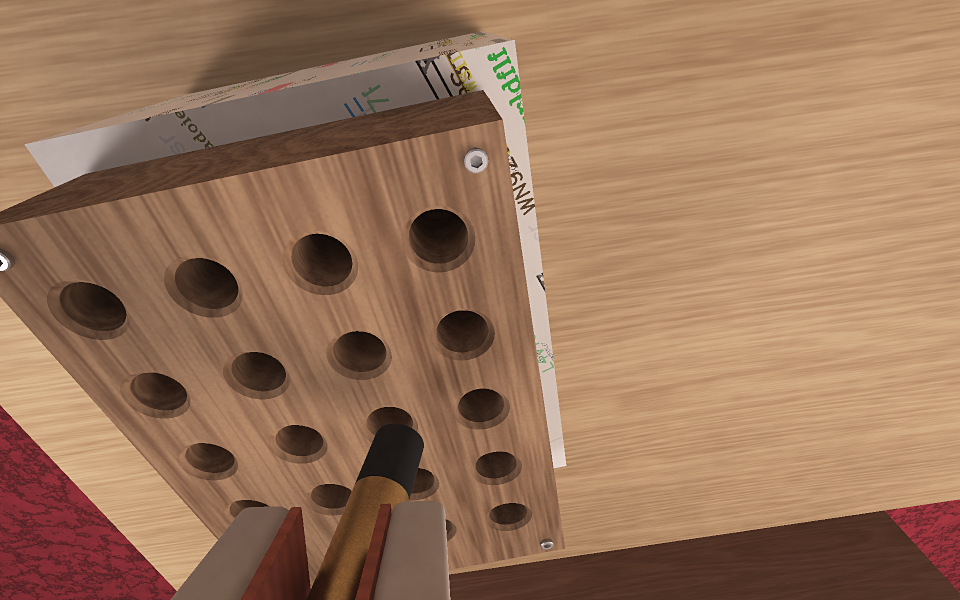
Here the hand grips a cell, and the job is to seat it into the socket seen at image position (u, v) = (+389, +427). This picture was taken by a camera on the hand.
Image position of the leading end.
(399, 440)
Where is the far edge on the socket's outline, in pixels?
(388, 443)
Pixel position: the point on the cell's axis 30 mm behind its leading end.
(349, 587)
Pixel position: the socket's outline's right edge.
(412, 428)
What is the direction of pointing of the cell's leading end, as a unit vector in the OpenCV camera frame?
[0.10, -0.47, 0.87]
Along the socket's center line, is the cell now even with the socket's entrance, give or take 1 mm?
no
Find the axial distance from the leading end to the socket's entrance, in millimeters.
11.1 mm
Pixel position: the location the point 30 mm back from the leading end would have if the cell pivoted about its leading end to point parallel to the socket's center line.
(387, 594)
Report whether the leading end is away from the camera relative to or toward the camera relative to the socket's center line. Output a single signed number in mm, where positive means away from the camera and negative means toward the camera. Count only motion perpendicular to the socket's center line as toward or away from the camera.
-8.3
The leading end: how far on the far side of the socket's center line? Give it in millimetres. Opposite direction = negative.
-8.3
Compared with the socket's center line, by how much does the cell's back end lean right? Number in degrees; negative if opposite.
-11
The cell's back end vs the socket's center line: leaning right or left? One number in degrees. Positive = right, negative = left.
-11
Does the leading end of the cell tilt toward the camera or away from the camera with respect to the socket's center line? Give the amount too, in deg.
away, 2 degrees
